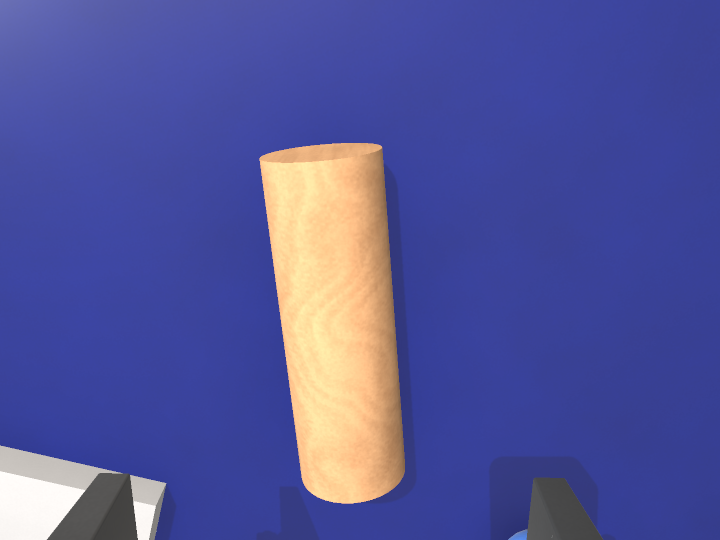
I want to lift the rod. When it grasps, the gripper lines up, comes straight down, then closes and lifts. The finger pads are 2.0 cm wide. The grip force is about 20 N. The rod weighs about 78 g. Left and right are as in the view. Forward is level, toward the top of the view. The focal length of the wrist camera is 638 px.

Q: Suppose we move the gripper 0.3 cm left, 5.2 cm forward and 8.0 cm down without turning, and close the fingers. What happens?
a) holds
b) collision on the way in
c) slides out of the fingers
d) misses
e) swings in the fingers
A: a

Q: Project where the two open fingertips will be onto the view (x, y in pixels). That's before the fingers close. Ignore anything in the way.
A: (190, 206) and (470, 209)

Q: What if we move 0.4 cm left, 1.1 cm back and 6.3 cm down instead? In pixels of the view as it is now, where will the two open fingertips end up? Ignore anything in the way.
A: (192, 409) and (466, 412)
